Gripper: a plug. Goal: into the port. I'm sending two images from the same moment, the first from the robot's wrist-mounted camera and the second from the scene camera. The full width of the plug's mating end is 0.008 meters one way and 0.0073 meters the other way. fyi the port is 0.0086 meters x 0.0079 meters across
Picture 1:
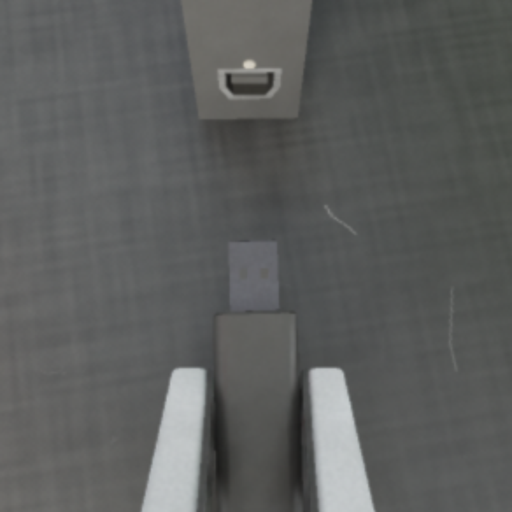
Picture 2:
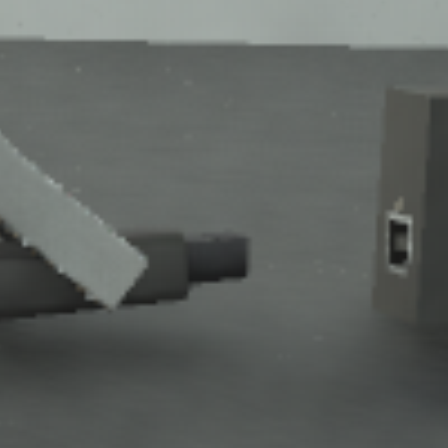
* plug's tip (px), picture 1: [252, 244]
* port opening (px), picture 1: [249, 84]
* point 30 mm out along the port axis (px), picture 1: [252, 243]
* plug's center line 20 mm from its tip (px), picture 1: [256, 362]
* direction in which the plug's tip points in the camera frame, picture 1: [-0.03, -0.99, 0.17]
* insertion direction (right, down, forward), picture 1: [-0.02, -0.96, 0.27]
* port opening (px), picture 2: [398, 243]
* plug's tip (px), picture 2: [240, 254]
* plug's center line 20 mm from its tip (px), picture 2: [130, 266]
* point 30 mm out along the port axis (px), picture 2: [238, 242]
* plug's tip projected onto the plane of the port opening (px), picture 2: [398, 256]
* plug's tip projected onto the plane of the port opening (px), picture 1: [250, 90]
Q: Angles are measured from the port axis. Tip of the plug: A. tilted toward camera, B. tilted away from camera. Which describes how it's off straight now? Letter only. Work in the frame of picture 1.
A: A
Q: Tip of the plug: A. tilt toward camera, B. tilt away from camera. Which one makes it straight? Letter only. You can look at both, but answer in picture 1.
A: B
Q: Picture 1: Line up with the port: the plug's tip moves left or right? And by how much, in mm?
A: 0.0 mm
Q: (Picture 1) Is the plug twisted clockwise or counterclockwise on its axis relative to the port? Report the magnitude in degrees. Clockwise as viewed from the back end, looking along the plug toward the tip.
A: 0°
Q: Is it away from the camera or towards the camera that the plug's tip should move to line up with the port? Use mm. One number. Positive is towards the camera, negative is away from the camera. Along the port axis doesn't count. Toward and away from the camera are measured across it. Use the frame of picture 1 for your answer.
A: 2.2
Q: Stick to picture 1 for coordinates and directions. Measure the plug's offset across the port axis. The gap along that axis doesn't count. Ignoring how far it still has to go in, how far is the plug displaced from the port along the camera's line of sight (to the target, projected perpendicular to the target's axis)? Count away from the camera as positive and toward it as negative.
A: +2.2 mm
